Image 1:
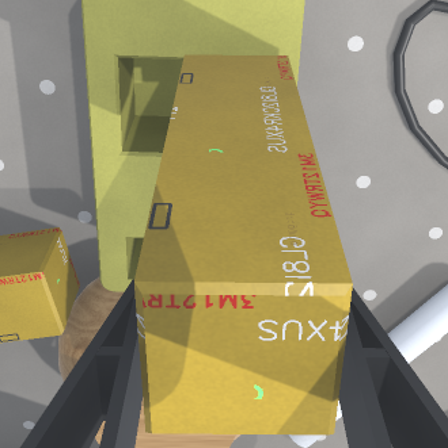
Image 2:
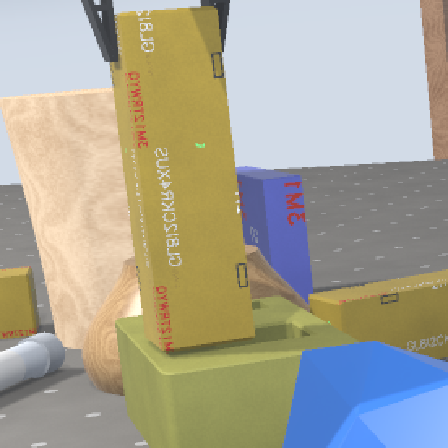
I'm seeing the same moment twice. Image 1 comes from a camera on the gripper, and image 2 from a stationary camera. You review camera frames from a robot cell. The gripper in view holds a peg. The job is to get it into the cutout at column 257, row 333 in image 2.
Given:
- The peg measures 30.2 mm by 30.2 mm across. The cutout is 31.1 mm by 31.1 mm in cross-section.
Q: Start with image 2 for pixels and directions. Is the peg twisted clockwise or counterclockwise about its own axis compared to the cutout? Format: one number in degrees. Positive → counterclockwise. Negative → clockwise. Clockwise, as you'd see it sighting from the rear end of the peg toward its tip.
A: 2

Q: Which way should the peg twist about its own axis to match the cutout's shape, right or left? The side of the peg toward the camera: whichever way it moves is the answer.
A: left

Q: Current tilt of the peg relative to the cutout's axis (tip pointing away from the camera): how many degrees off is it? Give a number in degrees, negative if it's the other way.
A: -1

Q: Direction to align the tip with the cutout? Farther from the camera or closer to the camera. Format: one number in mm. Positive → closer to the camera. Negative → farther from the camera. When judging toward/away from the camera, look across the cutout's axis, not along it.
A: -7.1

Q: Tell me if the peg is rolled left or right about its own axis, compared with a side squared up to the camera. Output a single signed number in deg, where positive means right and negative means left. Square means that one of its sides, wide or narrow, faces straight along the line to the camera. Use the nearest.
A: 11
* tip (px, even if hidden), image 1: [235, 101]
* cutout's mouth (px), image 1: [170, 108]
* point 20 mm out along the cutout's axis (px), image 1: [163, 135]
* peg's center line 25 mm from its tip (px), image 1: [236, 136]
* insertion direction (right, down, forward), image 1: [0.00, -0.43, 0.90]
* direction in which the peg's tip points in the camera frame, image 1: [0.00, -0.45, 0.90]
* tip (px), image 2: [199, 340]
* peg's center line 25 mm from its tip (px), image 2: [190, 265]
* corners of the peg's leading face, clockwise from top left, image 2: [150, 340], [231, 328], [251, 339], [166, 353]
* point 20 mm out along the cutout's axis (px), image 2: [250, 275]
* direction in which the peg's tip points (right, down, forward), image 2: [0.08, 0.98, 0.19]
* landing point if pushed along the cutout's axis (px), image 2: [200, 344]
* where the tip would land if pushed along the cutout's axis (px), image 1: [235, 100]

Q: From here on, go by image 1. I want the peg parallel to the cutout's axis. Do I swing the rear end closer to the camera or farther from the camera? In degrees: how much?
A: 1 degree closer

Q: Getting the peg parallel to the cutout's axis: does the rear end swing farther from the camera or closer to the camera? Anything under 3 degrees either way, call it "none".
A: none
